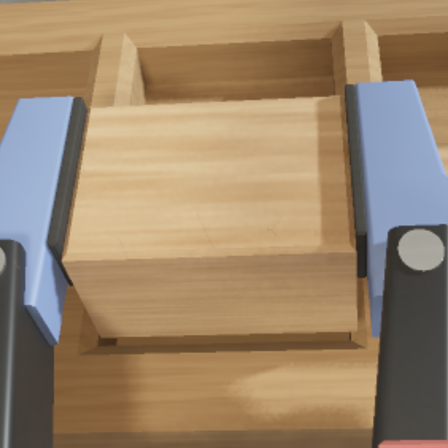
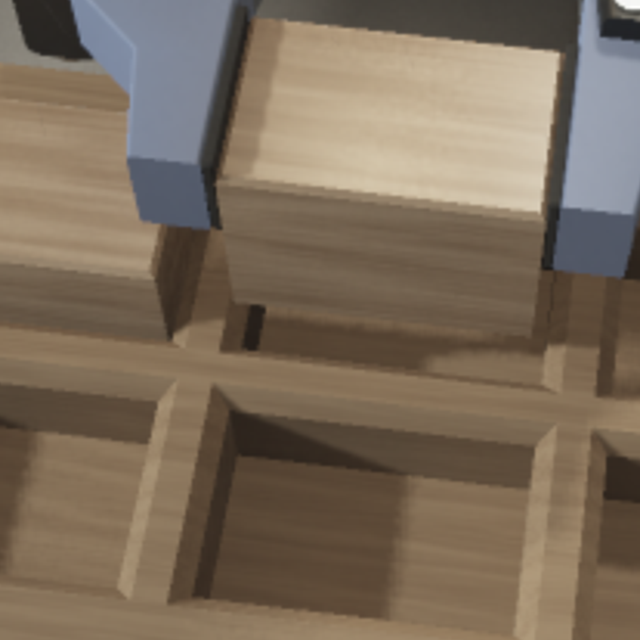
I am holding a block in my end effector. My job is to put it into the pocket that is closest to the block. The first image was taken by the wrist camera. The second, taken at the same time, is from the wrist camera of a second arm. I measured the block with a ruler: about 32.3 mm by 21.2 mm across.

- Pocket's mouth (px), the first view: (223, 257)
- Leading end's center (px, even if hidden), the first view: (230, 259)
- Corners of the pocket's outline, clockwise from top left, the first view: (114, 192), (341, 183), (351, 333), (93, 339)
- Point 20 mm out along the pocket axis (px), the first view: (204, 178)
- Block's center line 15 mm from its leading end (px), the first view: (217, 200)
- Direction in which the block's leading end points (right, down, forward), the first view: [0.10, 0.68, 0.73]
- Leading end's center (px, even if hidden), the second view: (395, 242)
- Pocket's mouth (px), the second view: (404, 272)
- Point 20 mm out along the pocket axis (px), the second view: (405, 157)
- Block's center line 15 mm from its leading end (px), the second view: (394, 154)
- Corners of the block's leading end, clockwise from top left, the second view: (271, 154), (543, 185), (525, 334), (241, 301)
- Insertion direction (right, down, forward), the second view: [-0.04, 0.42, 0.91]
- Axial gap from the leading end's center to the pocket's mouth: 2.9 mm
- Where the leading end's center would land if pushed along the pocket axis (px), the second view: (395, 257)
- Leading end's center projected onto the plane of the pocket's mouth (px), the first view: (232, 269)
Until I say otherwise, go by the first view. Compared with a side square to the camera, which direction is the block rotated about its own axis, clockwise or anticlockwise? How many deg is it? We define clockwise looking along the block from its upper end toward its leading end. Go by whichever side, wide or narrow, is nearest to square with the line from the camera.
13 degrees clockwise
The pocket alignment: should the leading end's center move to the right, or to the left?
Left
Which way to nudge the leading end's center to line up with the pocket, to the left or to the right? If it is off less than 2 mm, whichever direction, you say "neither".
neither
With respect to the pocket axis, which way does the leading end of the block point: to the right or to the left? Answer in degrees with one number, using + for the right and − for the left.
0
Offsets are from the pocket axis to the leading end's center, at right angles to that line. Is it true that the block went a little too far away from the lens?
No
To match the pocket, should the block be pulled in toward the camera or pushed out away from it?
Pushed out
